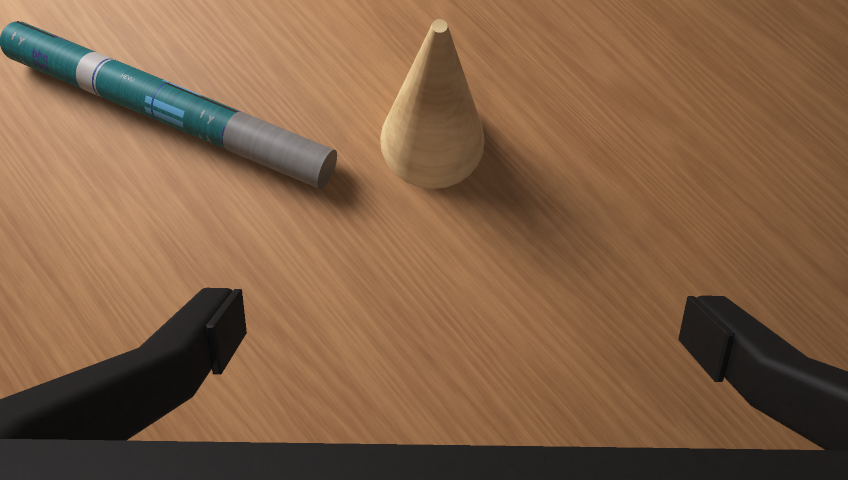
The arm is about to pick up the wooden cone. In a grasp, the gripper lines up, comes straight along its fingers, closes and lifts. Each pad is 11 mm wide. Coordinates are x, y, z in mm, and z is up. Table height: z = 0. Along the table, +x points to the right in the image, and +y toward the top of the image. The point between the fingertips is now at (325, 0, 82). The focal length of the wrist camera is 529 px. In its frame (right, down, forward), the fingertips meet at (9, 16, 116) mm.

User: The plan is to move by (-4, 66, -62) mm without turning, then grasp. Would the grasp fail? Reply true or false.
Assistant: true

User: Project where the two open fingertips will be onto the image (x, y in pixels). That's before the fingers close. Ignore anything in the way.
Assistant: (303, 149) and (567, 154)
